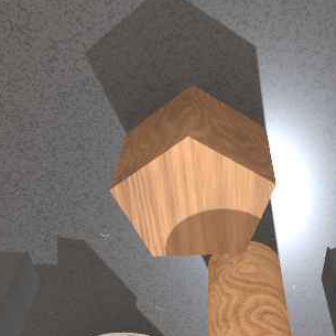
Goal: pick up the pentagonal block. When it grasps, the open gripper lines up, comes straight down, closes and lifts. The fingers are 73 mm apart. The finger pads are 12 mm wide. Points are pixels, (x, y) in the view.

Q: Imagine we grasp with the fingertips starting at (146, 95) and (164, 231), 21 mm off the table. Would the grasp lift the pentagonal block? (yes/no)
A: yes
